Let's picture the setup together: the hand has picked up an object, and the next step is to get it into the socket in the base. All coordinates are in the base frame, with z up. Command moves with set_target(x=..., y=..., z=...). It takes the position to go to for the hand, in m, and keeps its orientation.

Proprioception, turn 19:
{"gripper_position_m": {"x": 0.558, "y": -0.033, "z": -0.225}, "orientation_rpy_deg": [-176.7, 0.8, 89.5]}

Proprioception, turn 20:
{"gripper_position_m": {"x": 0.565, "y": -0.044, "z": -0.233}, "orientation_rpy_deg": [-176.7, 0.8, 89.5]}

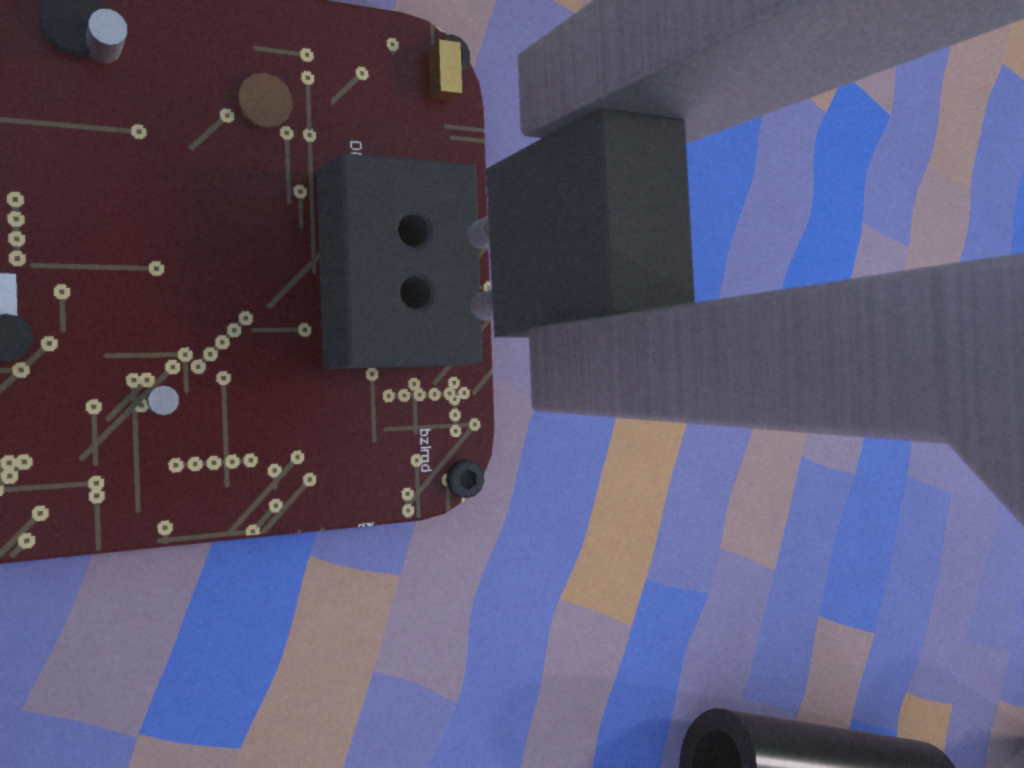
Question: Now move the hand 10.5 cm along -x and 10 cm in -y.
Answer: set_target(x=0.460, y=-0.144, z=-0.233)
